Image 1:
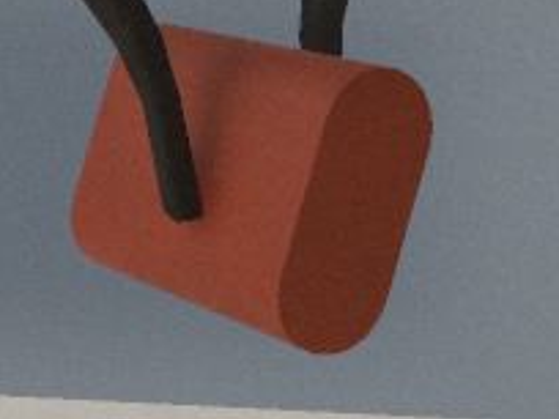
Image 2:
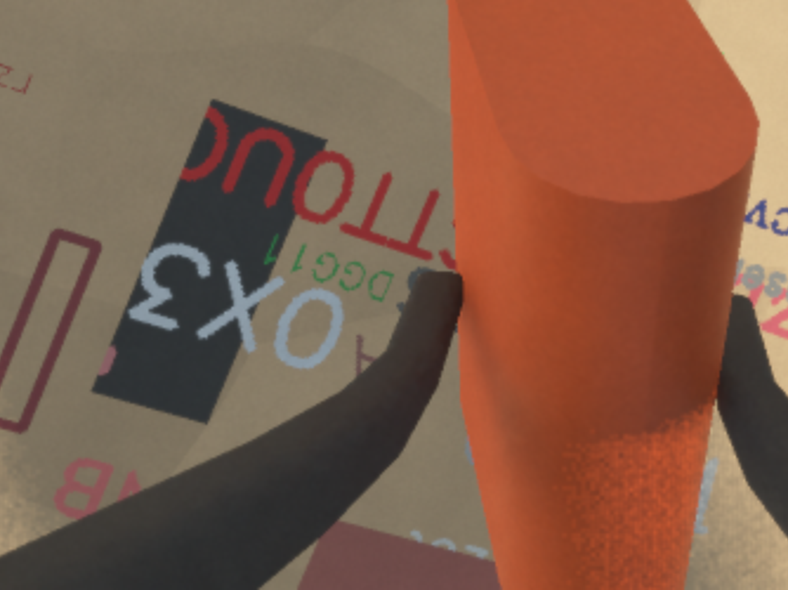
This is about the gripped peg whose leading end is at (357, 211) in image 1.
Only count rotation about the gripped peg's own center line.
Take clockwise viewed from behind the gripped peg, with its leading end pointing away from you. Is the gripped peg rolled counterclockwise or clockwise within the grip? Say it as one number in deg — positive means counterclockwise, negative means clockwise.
17.9
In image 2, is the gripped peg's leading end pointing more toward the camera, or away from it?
Away
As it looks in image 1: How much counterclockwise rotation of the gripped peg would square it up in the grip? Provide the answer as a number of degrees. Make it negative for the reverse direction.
17.9
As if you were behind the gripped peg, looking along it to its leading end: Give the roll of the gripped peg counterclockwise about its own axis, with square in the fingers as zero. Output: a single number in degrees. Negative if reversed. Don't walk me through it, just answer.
17.9
